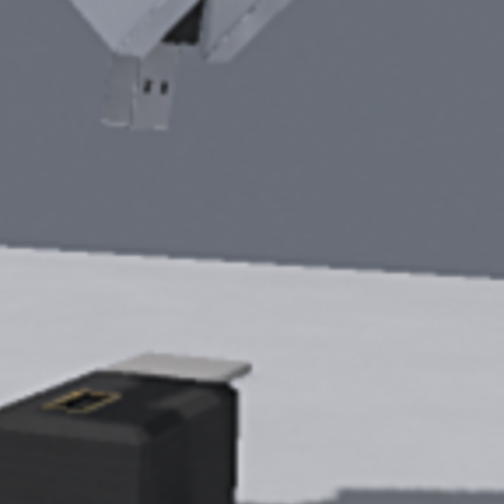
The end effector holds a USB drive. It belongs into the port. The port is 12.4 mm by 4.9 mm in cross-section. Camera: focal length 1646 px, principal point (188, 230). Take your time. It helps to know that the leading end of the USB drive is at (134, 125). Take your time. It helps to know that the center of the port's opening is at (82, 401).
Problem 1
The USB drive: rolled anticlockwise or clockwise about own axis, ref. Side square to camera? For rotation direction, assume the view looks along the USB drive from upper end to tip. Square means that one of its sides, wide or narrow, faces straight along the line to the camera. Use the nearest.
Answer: clockwise

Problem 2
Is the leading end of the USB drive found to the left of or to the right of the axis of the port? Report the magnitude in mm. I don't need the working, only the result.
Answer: right, 6.1 mm

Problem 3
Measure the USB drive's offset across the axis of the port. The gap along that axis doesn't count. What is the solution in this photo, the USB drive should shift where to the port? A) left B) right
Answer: A

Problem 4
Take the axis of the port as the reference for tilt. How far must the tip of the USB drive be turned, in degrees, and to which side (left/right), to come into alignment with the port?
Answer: 7 degrees, right

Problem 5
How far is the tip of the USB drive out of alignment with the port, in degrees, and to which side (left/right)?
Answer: 7 degrees, left

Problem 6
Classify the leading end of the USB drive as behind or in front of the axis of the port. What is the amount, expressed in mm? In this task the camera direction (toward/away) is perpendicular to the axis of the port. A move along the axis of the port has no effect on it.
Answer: Can't tell exactly from this view: somewhere between 14.0 mm in front and 3.0 mm in front. I'd look again from closer, or from another side.
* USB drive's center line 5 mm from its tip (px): (140, 89)
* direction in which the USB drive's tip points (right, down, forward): [-0.16, 0.98, 0.11]
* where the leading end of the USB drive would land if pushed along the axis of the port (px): (126, 412)
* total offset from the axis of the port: 9.4 mm
